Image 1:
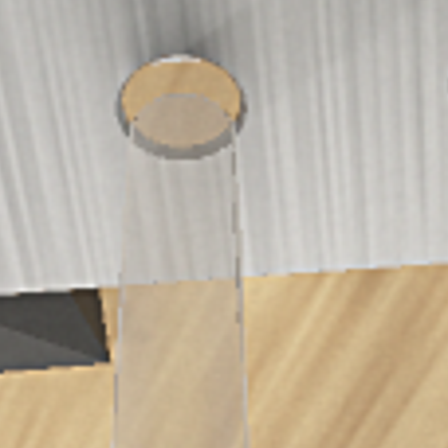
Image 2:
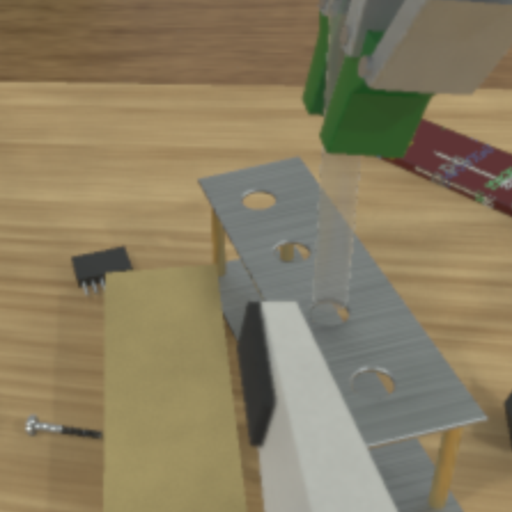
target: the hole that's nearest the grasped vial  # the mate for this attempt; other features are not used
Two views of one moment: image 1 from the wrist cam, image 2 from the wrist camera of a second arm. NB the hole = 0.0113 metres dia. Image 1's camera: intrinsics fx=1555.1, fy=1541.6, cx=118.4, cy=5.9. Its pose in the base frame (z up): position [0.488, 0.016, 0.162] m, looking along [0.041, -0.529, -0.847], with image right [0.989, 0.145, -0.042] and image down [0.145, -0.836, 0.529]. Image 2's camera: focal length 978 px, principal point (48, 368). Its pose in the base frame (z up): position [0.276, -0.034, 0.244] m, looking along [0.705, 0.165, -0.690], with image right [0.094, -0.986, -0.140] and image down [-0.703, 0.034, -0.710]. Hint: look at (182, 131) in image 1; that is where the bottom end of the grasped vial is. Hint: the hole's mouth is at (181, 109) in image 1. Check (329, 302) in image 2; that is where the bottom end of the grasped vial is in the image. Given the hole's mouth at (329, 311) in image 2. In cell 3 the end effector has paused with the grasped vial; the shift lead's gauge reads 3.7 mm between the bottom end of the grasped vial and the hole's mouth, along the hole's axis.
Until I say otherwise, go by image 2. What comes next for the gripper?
It's lined up and straight, so guide it straight in.
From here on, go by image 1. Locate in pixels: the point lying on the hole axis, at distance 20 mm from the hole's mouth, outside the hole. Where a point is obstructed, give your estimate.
(179, 248)
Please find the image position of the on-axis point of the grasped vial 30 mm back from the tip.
(180, 365)
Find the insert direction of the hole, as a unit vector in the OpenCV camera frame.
[0.04, -0.53, 0.85]
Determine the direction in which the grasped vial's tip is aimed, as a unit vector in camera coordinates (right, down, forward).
[0.04, -0.53, 0.85]
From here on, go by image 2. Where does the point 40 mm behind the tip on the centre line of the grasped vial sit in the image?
(338, 189)
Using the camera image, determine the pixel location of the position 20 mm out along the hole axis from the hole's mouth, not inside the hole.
(333, 259)
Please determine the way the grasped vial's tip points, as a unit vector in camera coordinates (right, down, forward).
[0.14, 0.71, 0.69]
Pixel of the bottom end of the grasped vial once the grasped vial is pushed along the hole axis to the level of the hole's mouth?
(329, 311)
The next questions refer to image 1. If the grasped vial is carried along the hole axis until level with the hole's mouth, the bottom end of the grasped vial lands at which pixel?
(183, 108)
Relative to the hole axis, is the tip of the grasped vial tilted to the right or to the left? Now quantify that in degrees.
0°
